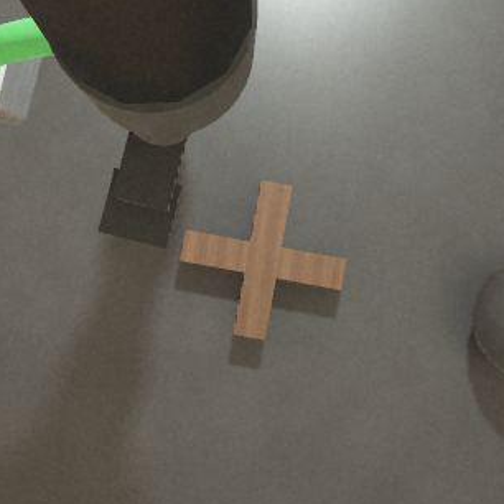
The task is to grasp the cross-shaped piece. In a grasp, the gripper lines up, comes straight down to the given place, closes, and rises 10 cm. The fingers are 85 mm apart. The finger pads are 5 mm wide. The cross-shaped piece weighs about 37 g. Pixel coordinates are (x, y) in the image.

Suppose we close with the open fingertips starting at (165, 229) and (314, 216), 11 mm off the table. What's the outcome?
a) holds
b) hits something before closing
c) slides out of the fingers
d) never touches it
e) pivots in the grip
a
